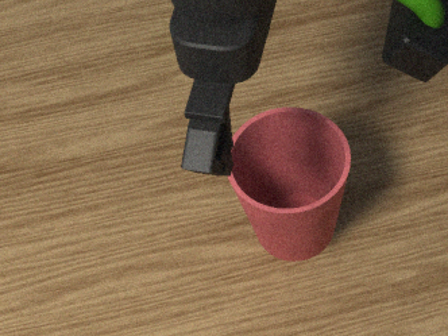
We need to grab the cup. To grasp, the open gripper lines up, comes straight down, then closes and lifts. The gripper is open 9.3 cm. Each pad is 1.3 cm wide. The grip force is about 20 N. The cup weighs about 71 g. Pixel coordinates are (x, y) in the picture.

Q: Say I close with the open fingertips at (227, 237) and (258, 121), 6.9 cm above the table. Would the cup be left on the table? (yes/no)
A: yes
